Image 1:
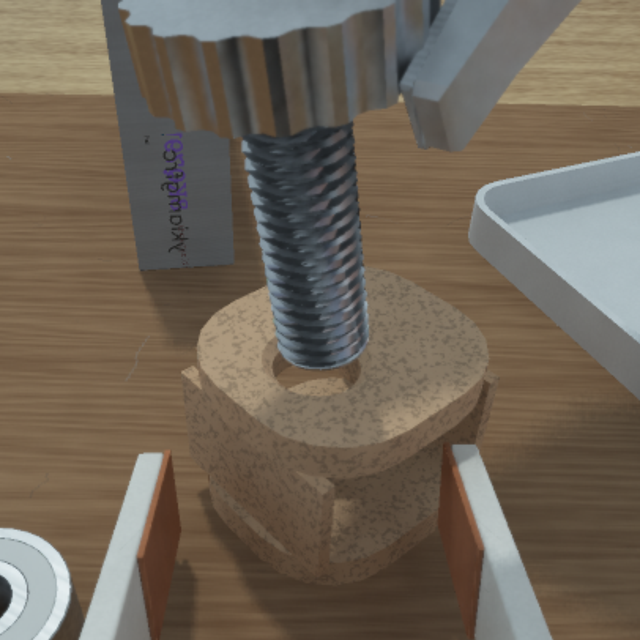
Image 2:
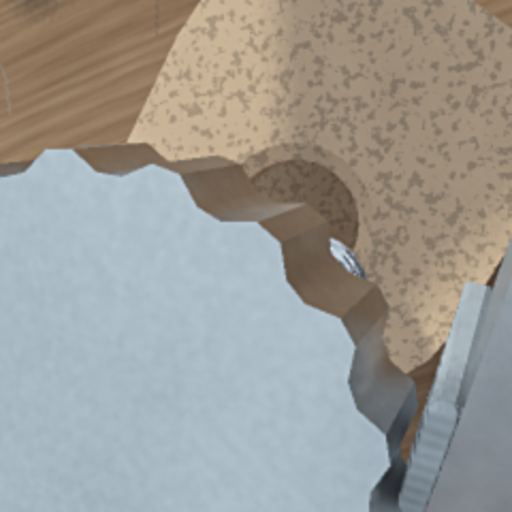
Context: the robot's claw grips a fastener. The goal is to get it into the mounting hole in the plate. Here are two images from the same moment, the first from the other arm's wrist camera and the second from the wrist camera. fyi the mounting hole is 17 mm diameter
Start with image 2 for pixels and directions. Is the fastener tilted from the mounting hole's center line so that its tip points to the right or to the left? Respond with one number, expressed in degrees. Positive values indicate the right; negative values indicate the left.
7

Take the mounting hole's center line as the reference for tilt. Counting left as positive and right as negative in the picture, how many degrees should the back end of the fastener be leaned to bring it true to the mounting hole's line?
-7°

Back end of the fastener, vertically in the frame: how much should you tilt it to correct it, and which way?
5°, up

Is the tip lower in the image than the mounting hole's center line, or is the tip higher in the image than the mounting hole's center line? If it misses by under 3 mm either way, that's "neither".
Lower
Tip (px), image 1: (323, 342)
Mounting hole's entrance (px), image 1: (316, 358)
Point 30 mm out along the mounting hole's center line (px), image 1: (323, 215)
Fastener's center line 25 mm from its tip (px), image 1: (307, 214)
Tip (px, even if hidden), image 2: (306, 296)
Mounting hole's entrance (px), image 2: (290, 226)
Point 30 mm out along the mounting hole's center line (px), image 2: (245, 235)
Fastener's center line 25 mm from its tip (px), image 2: (240, 345)
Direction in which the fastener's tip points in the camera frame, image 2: [0.40, -0.25, 0.88]
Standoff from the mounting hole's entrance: 0.0108 m
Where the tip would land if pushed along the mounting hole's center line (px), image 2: (317, 287)
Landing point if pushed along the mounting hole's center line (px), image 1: (321, 389)

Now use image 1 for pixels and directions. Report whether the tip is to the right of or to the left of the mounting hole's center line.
Right

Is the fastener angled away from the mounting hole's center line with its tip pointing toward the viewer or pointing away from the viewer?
Away
